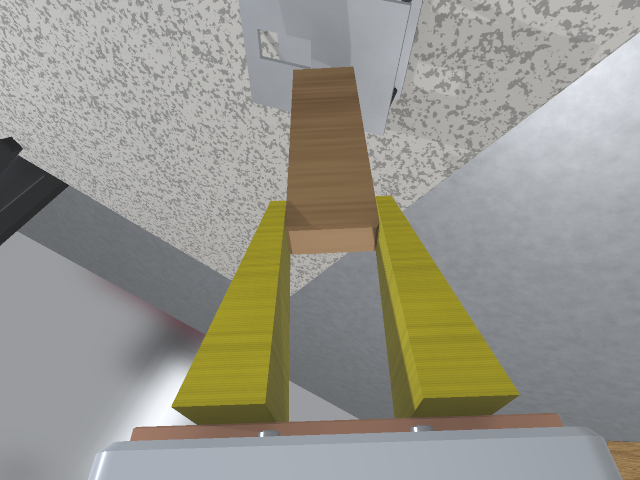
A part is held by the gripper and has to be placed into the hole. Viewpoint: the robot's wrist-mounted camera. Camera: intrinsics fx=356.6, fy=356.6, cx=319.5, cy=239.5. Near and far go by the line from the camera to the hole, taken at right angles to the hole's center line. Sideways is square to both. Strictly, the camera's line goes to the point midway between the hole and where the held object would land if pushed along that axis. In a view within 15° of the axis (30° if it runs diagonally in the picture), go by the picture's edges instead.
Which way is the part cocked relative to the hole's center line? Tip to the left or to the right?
Left
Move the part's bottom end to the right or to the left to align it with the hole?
Left
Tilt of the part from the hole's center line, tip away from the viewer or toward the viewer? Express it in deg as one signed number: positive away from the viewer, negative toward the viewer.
15
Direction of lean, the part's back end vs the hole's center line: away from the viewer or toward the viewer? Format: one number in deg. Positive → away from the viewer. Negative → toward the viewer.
-15
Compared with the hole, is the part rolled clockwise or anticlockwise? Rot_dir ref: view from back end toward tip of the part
Anticlockwise
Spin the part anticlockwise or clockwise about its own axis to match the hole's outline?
Clockwise
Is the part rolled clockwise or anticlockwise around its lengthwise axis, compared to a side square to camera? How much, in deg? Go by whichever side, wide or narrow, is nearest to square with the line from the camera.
1 degree clockwise
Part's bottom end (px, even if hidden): [323, 81]
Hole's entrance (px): [284, 49]
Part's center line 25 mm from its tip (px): [325, 104]
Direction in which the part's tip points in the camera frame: [-0.02, -0.78, 0.62]
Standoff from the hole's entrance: 15 mm
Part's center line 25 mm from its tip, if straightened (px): [307, 103]
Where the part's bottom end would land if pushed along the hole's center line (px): [332, 69]
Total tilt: 22 degrees
